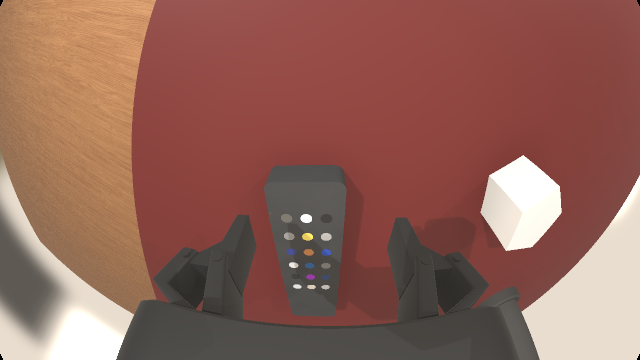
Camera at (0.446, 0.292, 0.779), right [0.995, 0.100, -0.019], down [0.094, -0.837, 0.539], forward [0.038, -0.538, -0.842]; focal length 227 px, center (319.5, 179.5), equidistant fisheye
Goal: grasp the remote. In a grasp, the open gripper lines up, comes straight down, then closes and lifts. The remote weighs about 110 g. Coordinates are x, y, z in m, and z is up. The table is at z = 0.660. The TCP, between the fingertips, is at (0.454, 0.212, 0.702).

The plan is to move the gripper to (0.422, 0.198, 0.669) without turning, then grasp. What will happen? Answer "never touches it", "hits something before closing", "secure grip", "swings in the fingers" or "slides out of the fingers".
hits something before closing

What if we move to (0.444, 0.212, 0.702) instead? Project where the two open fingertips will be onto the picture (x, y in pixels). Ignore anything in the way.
(234, 229) and (372, 233)

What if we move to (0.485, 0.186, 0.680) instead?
(312, 240) and (414, 239)

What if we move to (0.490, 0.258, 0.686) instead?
(337, 139) and (469, 146)
